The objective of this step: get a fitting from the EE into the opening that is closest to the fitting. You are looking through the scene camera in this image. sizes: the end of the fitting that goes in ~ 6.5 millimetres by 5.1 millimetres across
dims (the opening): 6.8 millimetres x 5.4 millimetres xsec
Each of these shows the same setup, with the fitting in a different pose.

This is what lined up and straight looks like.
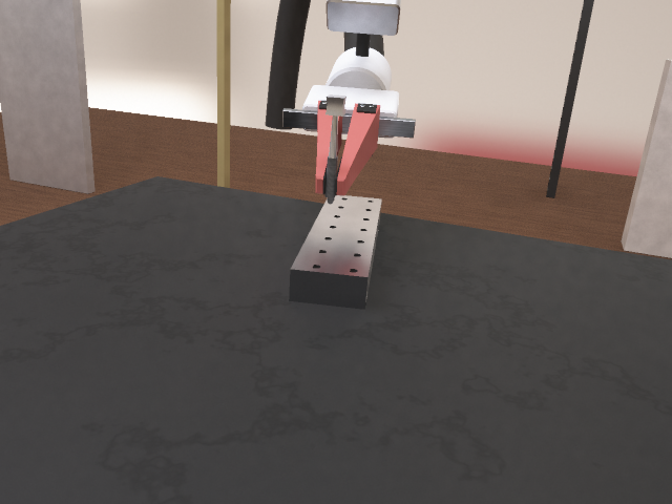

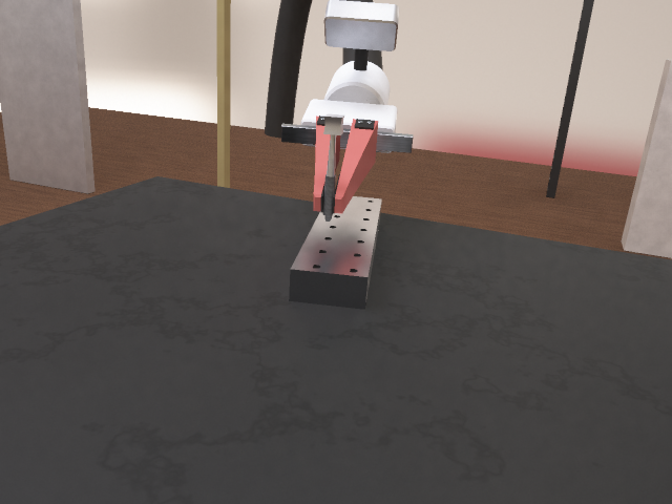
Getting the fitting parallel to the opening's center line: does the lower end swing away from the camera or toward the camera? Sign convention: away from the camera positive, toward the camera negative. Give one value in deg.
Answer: 1

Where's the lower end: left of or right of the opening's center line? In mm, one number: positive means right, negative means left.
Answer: -0.9

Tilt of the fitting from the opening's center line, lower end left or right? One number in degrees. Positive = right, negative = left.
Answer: 0
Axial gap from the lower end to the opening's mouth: 14.9 mm

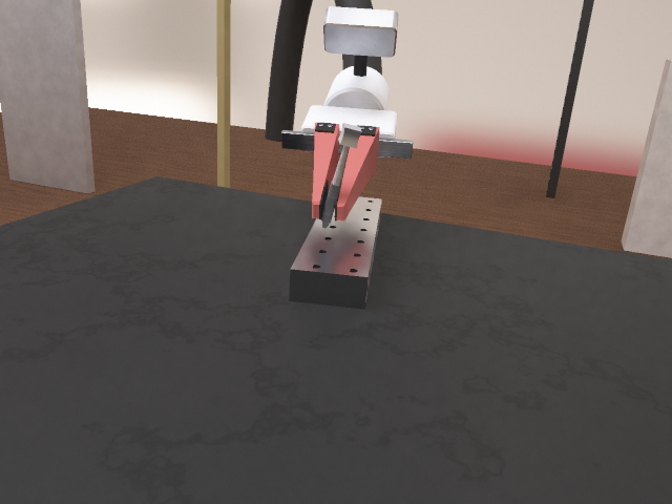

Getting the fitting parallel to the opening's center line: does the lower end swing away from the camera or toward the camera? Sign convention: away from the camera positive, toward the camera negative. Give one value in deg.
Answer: -2

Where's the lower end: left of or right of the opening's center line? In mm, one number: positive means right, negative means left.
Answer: -3.4

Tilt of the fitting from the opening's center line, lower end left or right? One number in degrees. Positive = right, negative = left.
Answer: -12
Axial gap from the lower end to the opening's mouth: 9.9 mm

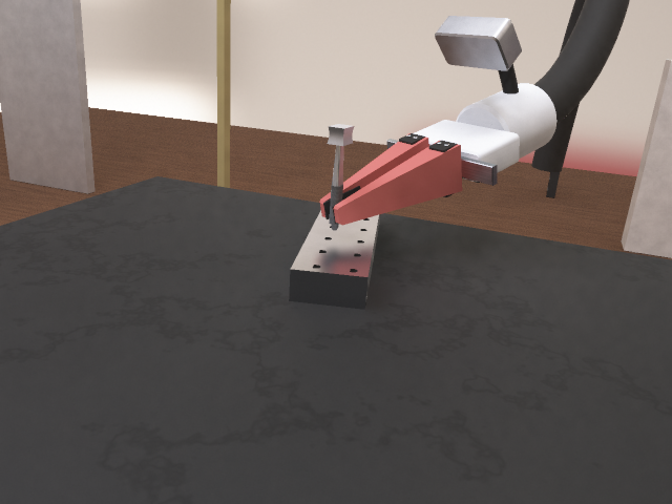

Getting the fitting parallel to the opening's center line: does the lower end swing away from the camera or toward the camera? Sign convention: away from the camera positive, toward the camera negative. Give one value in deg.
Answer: 0

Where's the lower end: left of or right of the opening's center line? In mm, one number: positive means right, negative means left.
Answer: 4.9

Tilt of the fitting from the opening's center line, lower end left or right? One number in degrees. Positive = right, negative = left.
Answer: 0
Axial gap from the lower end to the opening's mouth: 7.6 mm

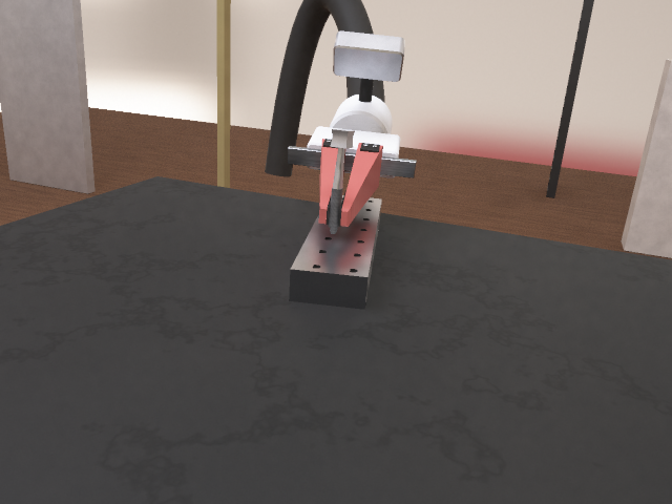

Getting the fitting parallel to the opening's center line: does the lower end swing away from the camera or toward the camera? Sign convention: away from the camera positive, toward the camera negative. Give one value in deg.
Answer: 6

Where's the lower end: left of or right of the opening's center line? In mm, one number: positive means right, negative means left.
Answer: 3.9

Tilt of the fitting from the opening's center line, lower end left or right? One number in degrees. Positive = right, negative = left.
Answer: -2
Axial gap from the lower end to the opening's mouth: 4.0 mm

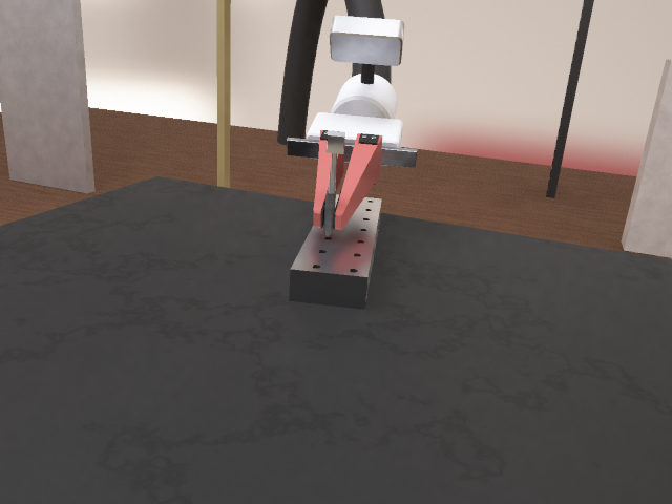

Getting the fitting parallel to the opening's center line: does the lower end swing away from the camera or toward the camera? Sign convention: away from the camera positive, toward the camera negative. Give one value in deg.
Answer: -2

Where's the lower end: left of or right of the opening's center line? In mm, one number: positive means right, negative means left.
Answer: -0.2

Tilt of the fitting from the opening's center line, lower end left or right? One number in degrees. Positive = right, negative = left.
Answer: -1
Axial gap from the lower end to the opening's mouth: 2.6 mm

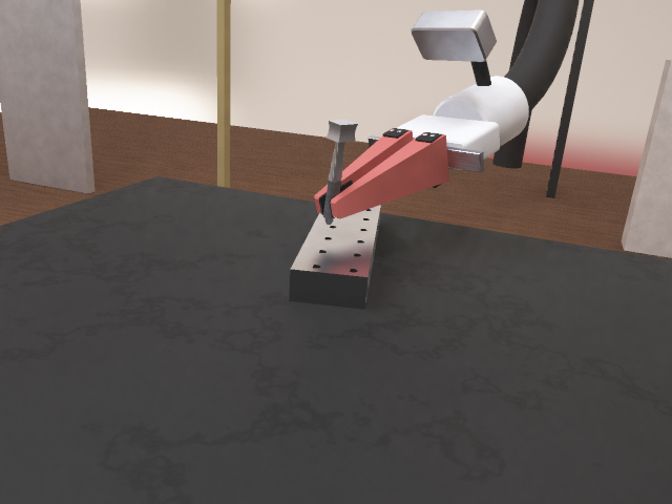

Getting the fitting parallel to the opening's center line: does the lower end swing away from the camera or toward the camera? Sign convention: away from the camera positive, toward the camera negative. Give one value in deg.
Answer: -4

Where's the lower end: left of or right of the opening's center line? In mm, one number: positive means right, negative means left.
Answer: 0.1

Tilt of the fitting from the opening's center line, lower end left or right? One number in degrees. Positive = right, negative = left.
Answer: -4
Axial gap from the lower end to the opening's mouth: 11.7 mm
